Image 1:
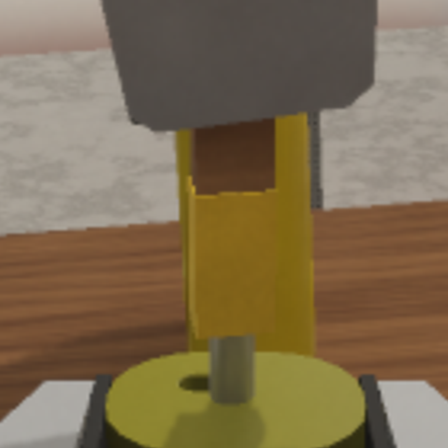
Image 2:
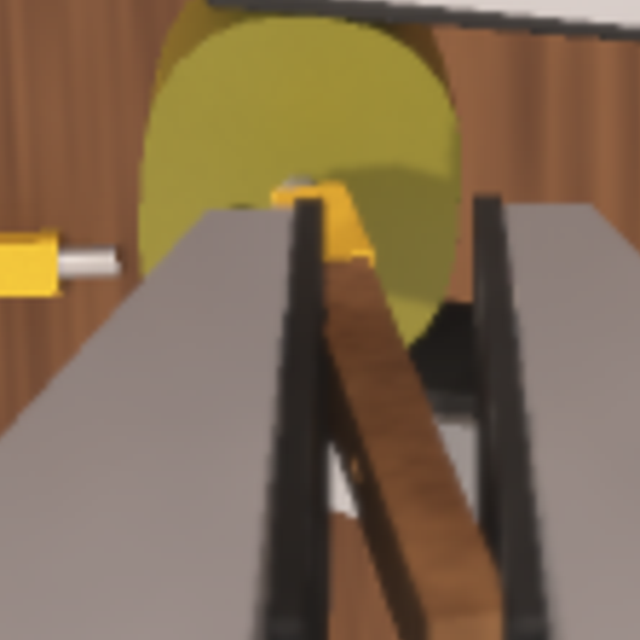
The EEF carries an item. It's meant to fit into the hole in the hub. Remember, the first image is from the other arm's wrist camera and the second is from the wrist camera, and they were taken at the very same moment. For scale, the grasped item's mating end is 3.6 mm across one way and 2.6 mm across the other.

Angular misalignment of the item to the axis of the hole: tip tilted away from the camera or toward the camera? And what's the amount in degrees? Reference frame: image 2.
0°

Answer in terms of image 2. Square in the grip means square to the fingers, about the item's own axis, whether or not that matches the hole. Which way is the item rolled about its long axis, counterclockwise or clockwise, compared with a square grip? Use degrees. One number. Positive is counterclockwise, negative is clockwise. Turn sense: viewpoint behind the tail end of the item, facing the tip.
4

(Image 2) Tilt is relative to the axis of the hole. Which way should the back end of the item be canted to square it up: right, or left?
It should be canted left.

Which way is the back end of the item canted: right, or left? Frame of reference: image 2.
It's canted right.

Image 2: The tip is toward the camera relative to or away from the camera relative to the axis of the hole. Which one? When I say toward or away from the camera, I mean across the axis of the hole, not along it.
toward
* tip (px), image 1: (232,396)
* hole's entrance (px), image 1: (203,382)
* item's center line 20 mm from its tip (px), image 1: (231,174)
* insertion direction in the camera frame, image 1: [0.00, 0.96, 0.28]
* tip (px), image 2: (298,206)
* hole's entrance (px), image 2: (241,242)
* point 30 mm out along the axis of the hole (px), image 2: (233,434)
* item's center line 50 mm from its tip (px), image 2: (434,574)
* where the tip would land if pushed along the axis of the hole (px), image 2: (298,204)
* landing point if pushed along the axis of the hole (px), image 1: (232,399)
